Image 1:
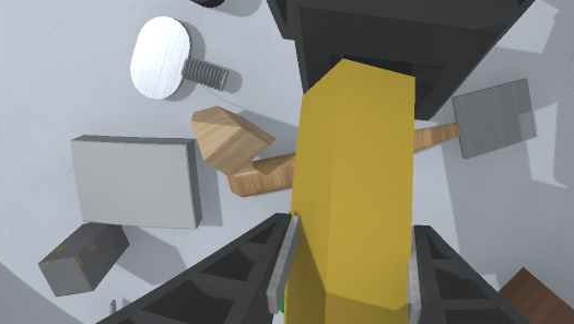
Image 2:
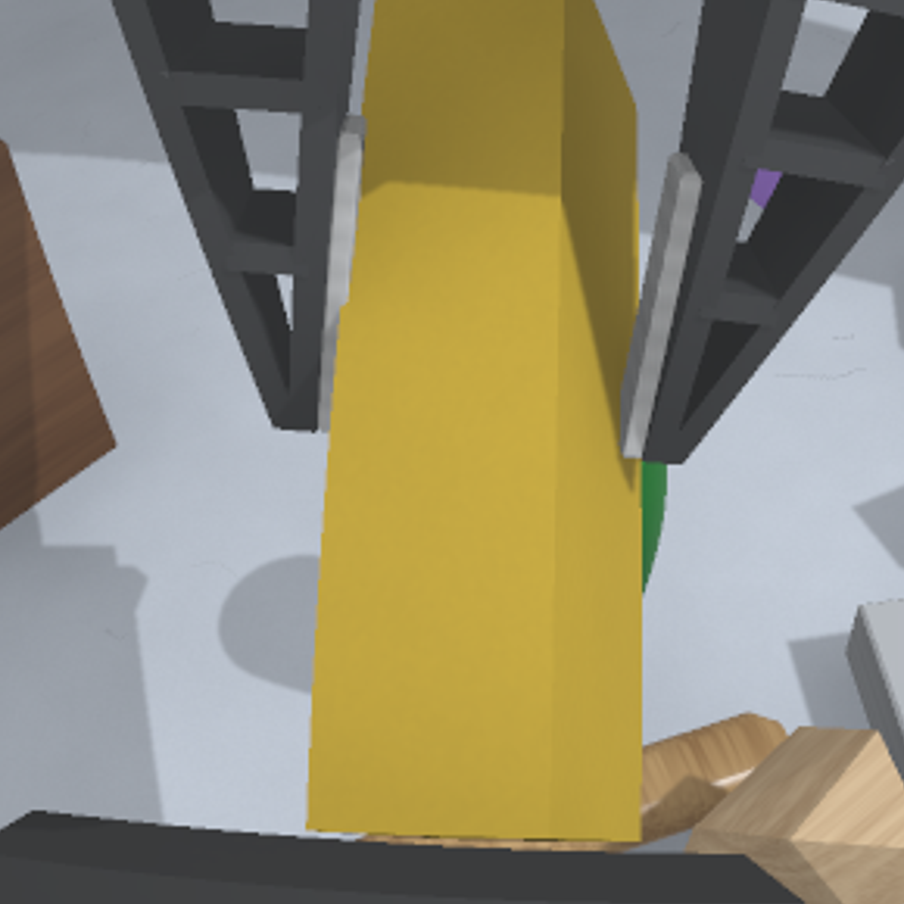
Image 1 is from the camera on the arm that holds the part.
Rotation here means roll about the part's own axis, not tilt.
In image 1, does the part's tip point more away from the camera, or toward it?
away
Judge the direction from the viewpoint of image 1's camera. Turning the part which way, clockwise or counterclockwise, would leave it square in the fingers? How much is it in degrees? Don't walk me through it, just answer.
counterclockwise, 25.5 degrees
